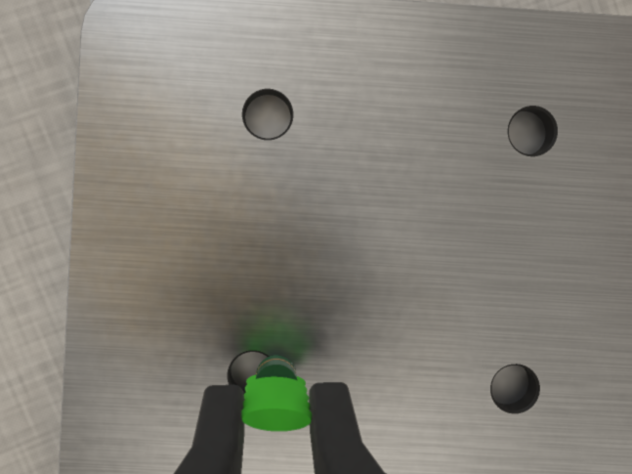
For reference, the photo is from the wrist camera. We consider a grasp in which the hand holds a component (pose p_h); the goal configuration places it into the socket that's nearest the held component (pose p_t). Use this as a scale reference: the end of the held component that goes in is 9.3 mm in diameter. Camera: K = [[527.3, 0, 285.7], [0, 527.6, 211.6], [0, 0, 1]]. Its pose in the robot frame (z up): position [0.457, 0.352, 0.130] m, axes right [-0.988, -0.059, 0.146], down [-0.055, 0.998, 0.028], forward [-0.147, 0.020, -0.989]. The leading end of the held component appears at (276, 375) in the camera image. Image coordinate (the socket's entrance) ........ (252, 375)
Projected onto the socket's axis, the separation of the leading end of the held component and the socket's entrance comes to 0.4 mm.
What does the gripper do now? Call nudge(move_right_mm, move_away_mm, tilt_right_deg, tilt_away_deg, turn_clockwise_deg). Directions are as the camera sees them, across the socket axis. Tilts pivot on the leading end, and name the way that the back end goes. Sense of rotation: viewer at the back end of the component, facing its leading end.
nudge(-5.3, 0.4, 0, 3, 0)
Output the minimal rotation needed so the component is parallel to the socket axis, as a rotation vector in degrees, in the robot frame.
[-3, 0, 0]
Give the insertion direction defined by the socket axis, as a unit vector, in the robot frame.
[-0.12, 0.00, -0.99]
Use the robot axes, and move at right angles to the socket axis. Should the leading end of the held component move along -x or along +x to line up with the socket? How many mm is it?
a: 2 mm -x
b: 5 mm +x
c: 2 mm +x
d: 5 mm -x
b
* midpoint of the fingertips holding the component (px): (276, 407)
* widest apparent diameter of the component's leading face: 39 px
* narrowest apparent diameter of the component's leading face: 38 px
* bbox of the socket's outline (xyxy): [229, 352, 275, 398]
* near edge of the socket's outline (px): (253, 352)
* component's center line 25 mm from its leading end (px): (276, 413)
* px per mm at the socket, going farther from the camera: 4.4
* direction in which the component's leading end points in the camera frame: [-0.02, 0.04, 1.00]
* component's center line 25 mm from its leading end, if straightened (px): (276, 421)
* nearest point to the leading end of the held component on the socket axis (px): (252, 376)
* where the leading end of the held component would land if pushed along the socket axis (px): (276, 374)
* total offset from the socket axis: 5 mm
